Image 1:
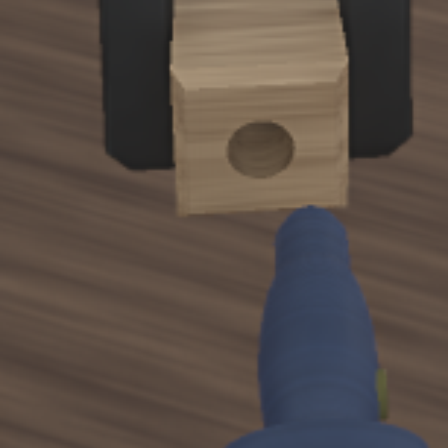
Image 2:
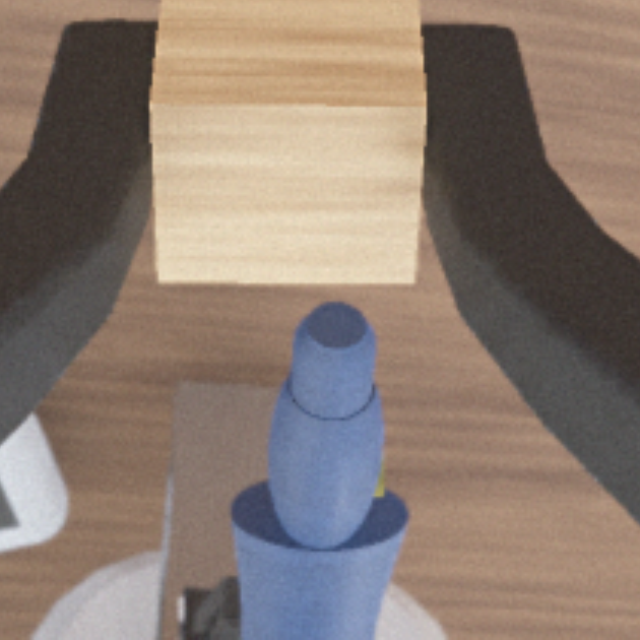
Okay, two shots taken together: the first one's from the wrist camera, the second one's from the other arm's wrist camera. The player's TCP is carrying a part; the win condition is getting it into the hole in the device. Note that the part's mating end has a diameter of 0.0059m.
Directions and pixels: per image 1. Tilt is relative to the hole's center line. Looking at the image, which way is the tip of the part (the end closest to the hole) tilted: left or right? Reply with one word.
right
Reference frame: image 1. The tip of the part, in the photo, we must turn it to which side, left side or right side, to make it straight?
left
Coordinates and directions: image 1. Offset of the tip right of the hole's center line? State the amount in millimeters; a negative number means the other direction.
+4
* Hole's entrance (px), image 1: (260, 150)
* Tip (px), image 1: (310, 226)
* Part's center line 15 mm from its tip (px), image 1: (319, 377)
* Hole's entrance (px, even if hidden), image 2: (285, 202)
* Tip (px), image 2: (336, 324)
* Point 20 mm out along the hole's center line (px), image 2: (283, 399)
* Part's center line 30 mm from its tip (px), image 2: (314, 578)
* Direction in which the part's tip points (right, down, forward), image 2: [0.06, -0.82, -0.57]
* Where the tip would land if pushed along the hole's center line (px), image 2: (340, 210)
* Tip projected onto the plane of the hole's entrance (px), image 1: (301, 141)
